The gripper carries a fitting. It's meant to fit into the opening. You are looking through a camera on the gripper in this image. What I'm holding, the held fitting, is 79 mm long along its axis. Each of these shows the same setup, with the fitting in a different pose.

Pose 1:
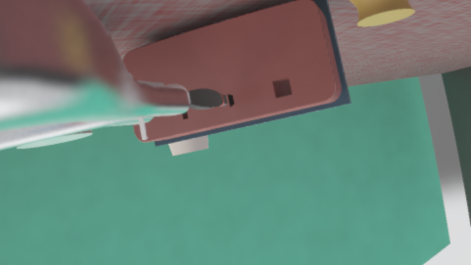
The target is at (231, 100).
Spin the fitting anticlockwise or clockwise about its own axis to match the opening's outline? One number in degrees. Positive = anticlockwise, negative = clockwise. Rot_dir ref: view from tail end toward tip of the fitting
0
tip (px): (224, 99)
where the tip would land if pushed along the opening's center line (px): (231, 100)
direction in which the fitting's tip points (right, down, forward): [0.19, -0.01, 0.98]

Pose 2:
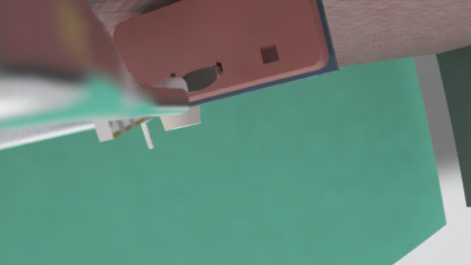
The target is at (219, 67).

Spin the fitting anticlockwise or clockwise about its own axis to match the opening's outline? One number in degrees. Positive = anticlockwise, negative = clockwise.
0
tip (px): (218, 70)
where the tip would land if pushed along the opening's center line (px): (227, 71)
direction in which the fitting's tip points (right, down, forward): [0.15, -0.23, 0.96]

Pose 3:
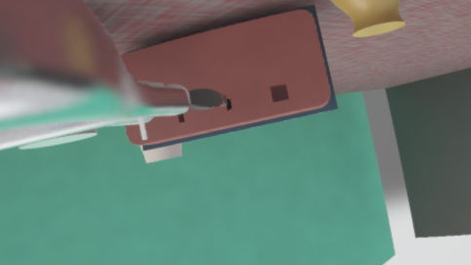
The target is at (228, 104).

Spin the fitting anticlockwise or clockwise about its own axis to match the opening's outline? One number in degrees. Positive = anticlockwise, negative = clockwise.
0
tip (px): (224, 99)
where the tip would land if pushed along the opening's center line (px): (231, 101)
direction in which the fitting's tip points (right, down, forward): [0.19, -0.01, 0.98]

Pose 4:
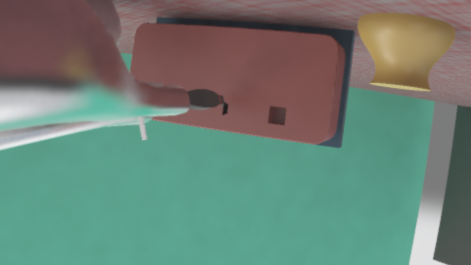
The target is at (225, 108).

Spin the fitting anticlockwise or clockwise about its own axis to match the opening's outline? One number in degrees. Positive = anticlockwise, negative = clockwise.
-20
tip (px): (222, 100)
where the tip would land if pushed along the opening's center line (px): (226, 100)
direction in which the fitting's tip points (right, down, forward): [0.17, -0.01, 0.99]

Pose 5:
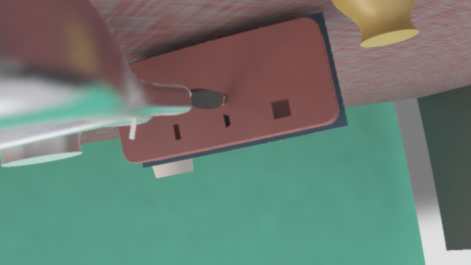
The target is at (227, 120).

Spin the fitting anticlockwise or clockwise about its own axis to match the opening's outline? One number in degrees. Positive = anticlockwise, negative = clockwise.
23
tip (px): (225, 99)
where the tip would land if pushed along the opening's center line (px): (225, 99)
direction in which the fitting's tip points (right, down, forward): [0.19, -0.01, 0.98]

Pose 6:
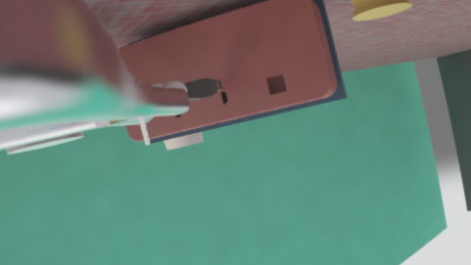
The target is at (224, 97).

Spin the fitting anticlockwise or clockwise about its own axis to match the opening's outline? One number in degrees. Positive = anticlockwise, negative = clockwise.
0
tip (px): (219, 85)
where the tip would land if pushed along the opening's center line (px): (222, 85)
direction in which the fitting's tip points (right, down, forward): [0.16, -0.13, 0.98]

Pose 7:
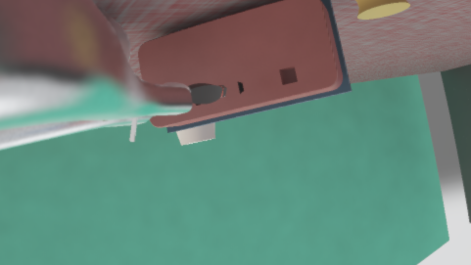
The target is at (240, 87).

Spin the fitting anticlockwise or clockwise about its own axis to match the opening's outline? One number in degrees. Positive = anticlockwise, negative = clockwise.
24
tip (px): (224, 91)
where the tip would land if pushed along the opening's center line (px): (242, 93)
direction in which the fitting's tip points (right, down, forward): [0.18, -0.07, 0.98]
